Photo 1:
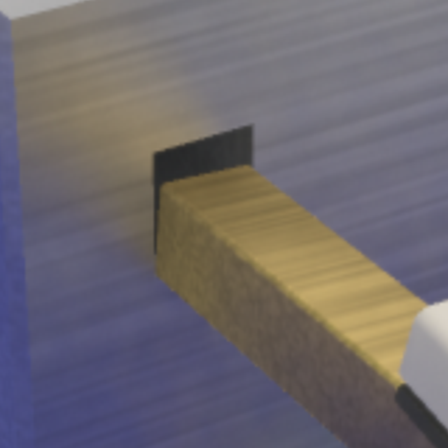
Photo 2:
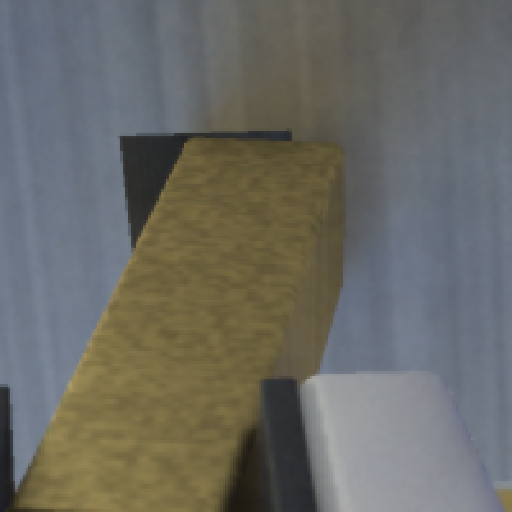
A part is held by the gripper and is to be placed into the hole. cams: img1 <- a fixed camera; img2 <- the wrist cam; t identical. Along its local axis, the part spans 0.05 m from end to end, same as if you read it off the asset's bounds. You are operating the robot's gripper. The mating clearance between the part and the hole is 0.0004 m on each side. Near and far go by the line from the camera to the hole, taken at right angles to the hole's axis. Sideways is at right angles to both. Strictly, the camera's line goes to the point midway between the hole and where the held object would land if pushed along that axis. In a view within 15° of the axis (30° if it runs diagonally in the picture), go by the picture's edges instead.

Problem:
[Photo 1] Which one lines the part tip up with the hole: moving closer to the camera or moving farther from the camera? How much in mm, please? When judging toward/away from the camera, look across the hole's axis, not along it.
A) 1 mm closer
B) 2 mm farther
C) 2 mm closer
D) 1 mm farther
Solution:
C
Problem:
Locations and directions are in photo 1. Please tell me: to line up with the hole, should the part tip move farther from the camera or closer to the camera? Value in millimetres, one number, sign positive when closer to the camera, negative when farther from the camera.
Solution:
2
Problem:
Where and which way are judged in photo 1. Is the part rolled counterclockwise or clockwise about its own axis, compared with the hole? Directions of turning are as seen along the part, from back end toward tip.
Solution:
Clockwise
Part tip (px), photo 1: (203, 221)
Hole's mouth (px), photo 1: (203, 189)
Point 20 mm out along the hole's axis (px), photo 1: (322, 286)
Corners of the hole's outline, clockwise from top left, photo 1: (152, 152), (253, 123), (252, 224), (154, 254)
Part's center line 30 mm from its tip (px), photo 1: (386, 374)
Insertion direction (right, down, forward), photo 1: [-0.50, -0.49, 0.72]
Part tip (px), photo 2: (264, 216)
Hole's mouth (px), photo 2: (212, 214)
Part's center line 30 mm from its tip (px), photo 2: (188, 419)
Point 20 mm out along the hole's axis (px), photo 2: (158, 341)
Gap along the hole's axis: 0 mm
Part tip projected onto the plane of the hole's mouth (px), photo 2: (264, 215)
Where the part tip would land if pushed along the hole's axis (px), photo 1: (202, 220)
